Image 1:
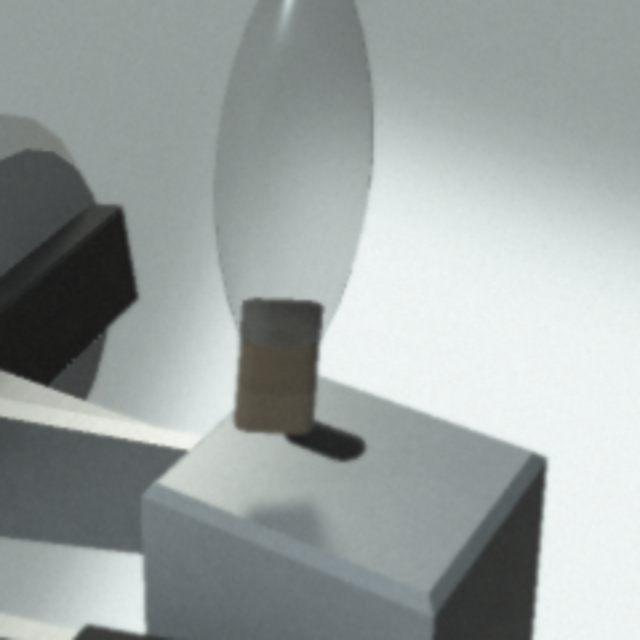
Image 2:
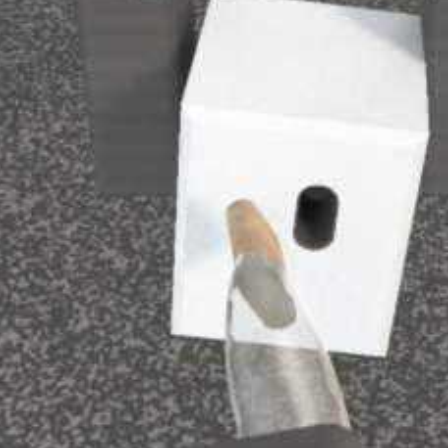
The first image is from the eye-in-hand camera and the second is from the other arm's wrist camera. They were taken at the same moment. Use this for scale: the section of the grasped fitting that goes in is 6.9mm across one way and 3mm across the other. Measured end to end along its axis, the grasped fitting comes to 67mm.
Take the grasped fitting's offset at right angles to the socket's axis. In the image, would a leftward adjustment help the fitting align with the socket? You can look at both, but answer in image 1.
No
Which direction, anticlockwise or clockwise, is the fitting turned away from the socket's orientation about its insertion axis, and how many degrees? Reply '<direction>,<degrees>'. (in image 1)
anticlockwise,33
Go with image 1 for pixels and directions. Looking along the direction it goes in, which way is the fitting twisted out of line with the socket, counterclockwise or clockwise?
It's twisted 33° counterclockwise out of line.
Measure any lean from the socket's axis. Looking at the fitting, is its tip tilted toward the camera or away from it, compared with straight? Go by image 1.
toward
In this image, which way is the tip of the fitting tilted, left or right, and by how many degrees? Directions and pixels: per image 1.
Left, 4 degrees
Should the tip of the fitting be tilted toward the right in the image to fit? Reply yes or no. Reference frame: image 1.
yes
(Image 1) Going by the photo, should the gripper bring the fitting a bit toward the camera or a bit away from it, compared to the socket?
A bit away from the camera, 4 mm.
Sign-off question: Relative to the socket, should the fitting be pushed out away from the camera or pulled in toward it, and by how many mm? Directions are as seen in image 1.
Out away from the camera, 4 mm
